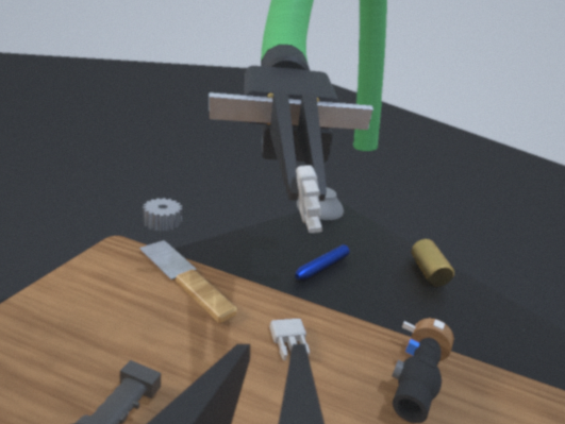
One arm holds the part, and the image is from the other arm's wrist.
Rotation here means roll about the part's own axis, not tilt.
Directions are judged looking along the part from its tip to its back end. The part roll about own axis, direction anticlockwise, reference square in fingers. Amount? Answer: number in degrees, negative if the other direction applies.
9
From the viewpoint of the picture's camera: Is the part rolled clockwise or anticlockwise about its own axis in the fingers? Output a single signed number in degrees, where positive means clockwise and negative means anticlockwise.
-9
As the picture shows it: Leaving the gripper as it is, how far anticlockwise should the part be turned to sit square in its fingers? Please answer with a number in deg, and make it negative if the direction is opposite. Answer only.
-9
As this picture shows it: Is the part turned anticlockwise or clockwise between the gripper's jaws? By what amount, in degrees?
9 degrees anticlockwise
